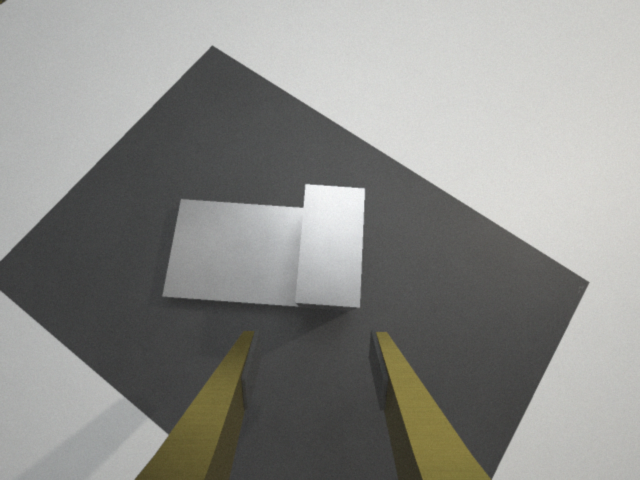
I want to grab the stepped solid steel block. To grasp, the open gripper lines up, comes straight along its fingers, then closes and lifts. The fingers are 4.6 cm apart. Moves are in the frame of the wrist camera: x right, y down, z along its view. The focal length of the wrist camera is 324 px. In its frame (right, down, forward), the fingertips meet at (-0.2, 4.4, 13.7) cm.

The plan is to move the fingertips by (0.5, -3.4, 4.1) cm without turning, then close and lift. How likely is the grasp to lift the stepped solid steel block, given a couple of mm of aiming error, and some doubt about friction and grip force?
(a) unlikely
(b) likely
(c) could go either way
b

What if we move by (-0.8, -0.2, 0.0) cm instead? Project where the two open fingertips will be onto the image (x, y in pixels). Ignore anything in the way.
(240, 339) and (349, 339)

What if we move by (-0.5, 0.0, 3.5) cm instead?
(263, 322) and (349, 322)
